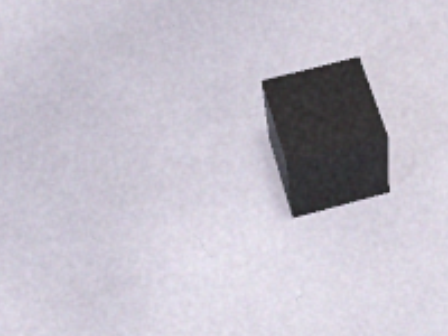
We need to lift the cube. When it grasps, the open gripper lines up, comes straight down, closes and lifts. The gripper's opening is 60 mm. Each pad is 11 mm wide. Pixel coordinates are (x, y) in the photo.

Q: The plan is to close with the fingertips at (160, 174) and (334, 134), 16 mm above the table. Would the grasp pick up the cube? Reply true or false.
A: false
